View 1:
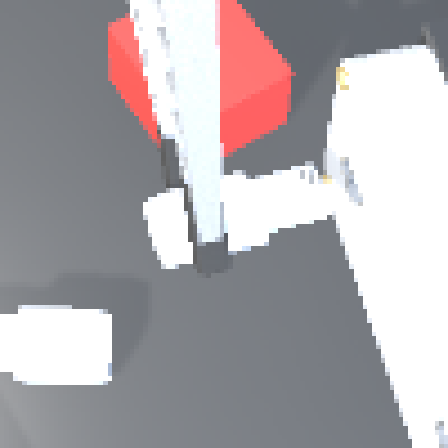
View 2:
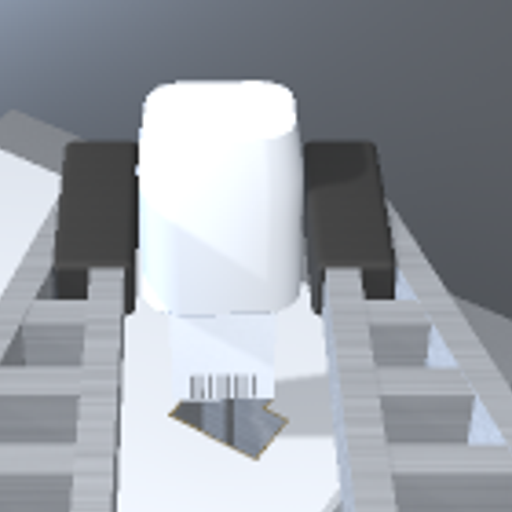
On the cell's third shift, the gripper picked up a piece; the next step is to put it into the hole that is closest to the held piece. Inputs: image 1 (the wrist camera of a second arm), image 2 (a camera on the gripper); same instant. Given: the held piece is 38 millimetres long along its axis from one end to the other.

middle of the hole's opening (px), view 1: [352, 183]
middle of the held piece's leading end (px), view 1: [321, 188]
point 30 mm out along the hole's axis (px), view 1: [218, 211]
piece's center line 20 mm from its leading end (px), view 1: [233, 212]
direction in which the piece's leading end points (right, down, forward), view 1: [0.96, -0.25, 0.11]
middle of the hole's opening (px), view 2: [228, 417]
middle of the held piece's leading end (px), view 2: [223, 380]
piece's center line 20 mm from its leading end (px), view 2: [221, 245]
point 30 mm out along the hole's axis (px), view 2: [232, 227]
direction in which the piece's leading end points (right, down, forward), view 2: [0.02, 0.84, 0.55]
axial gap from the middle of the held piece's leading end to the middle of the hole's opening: 0.71 cm
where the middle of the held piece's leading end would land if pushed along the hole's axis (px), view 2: [222, 422]
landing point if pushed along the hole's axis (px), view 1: [353, 181]

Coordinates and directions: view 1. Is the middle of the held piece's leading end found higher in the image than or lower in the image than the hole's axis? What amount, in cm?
0.03 cm higher

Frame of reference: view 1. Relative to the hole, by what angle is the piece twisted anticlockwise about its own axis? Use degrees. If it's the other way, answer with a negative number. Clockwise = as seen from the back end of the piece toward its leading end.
34

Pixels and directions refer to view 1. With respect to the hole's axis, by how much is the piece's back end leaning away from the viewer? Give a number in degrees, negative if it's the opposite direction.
1

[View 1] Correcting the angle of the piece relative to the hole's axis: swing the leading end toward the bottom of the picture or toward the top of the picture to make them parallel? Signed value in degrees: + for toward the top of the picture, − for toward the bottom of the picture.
-3

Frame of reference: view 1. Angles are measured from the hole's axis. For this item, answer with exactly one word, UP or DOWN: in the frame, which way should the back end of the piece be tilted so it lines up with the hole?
UP

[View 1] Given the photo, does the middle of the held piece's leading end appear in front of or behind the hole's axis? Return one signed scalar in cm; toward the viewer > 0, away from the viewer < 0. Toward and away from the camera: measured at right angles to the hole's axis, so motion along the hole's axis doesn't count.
0.10

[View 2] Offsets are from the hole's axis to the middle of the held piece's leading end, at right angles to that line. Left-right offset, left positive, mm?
0.7 mm

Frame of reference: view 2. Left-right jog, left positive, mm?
-0.7 mm
